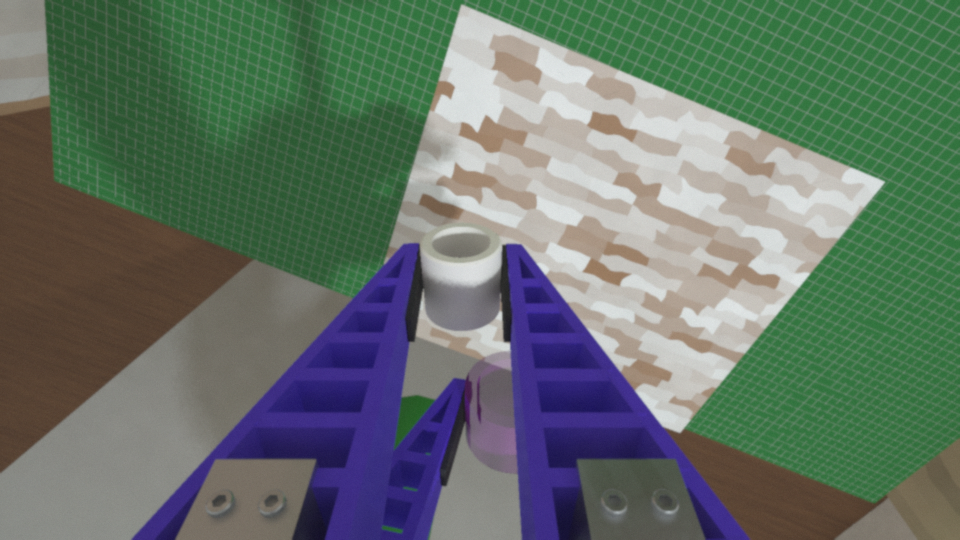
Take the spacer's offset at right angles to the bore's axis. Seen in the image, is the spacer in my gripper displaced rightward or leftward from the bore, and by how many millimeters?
Leftward, 17.7 mm

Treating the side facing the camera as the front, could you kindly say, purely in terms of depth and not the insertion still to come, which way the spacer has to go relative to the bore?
Toward the front
